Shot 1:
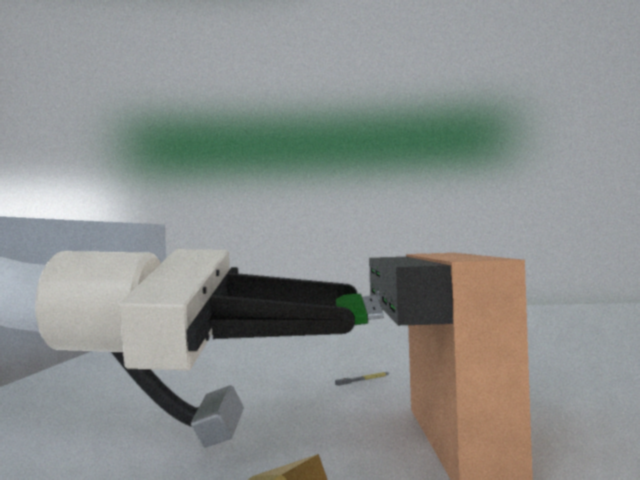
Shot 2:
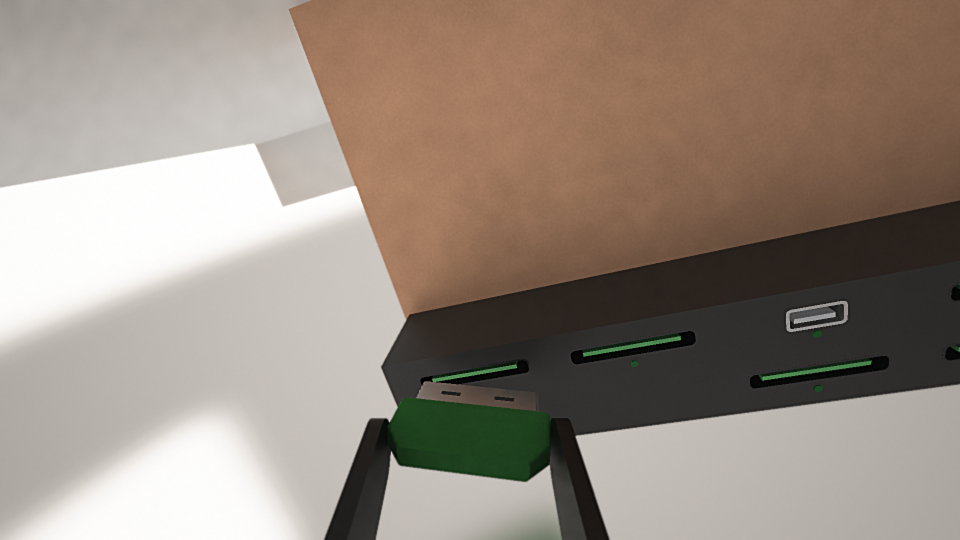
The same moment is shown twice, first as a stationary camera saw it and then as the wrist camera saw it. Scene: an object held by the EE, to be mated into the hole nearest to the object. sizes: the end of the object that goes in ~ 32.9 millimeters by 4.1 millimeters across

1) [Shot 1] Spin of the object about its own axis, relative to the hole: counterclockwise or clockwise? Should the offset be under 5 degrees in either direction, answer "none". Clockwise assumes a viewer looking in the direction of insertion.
clockwise
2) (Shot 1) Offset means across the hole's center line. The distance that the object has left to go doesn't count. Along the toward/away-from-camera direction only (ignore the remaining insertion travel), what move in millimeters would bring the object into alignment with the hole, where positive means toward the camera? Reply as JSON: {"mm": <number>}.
{"mm": 2.5}
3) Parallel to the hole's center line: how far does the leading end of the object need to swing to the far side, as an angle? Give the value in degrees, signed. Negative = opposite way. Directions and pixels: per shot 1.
0
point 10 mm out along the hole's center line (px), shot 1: (376, 307)
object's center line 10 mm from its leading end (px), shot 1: (365, 307)
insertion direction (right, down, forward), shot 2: [0.12, -0.38, 0.92]
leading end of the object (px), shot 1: (380, 306)
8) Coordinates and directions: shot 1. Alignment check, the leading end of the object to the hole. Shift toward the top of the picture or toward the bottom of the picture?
down
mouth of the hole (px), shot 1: (392, 307)
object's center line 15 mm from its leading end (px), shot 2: (471, 426)
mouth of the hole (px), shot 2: (473, 375)
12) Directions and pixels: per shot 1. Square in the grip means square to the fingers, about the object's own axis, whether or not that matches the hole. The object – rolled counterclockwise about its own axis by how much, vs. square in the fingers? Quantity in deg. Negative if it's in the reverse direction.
-1
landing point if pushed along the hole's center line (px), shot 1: (391, 305)
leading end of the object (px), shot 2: (479, 392)
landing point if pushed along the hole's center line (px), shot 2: (482, 376)
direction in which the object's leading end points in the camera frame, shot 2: [0.15, -0.31, 0.94]
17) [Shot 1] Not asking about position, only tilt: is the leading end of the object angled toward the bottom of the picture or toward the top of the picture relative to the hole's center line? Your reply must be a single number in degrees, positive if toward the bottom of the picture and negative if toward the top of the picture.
-5
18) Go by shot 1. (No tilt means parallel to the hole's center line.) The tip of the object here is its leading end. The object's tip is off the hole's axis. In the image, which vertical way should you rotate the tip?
Down
